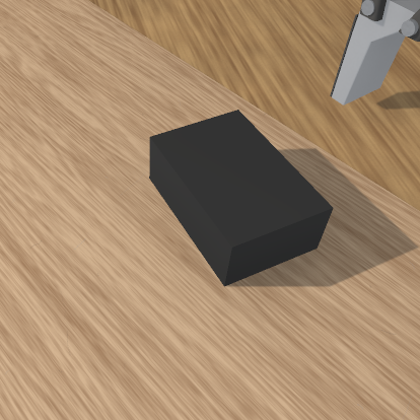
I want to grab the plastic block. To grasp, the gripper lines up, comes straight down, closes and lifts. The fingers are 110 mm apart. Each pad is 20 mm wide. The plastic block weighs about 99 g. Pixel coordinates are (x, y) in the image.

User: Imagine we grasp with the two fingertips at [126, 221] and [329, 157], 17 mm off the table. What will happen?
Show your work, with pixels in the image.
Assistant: Way in: clear.
The fingers overlap it by 11 mm from their tips.
Width at the pads: 51 mm
Once gripped, the pads press on it head-on.
Weight: about 99 g
Center of mass: [231, 191], 0 mm horizontally from the middle of where it's gripped
The pads can hold that.
Answer: It's held firmly, and lifts cleanly.
